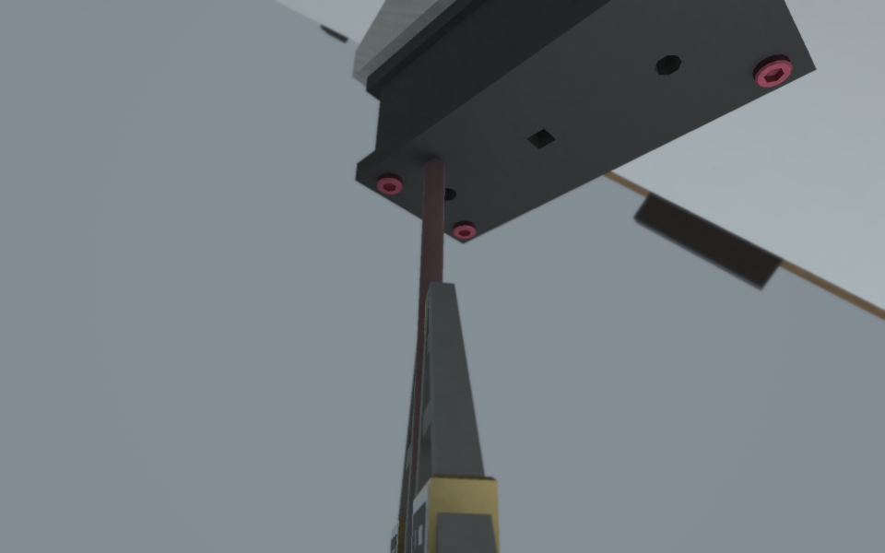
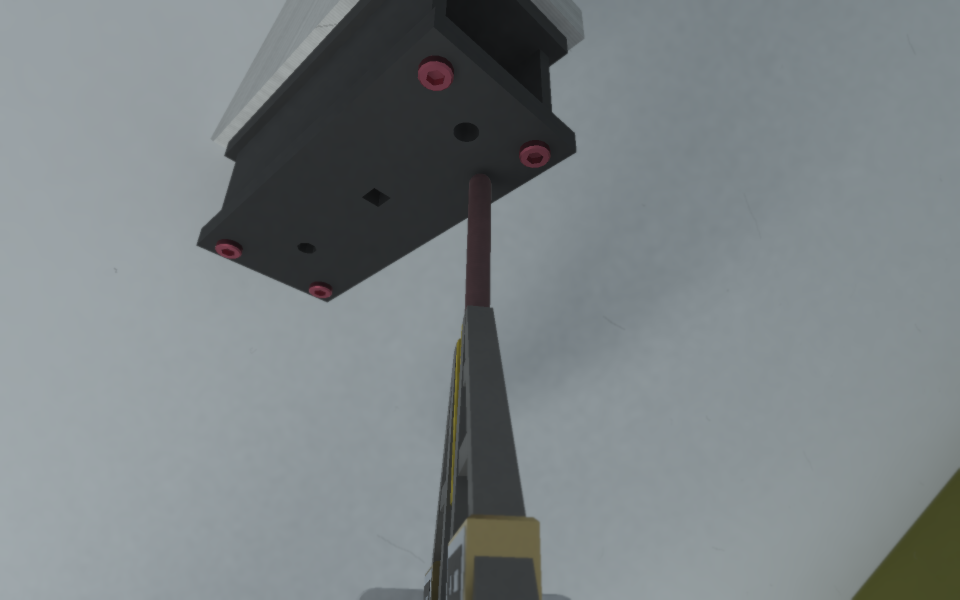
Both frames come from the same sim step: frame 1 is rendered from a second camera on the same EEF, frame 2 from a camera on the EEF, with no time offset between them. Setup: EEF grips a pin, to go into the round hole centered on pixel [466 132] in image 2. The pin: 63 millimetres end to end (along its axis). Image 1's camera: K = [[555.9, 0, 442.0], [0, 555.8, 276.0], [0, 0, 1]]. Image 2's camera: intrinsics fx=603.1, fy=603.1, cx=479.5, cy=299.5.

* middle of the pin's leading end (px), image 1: (434, 161)
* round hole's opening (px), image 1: (446, 194)
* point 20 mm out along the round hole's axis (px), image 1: (445, 270)
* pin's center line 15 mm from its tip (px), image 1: (433, 219)
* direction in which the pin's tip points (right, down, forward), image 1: [0.02, -0.87, 0.50]
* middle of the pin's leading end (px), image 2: (480, 176)
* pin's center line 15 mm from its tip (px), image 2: (478, 239)
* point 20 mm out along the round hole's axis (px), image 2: (462, 221)
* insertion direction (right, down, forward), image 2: [0.02, -0.86, 0.51]
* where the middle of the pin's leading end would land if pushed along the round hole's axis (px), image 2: (480, 175)
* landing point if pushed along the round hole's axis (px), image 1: (434, 161)
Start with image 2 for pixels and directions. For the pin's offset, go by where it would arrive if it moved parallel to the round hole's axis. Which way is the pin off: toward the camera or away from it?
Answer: Away from the camera, 11.2 mm.
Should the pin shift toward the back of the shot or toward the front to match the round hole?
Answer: Toward the front
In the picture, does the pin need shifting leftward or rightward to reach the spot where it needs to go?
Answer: It needs shifting leftward.
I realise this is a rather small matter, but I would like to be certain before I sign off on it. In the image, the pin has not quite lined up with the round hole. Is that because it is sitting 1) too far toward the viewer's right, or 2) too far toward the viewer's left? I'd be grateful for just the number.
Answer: 1
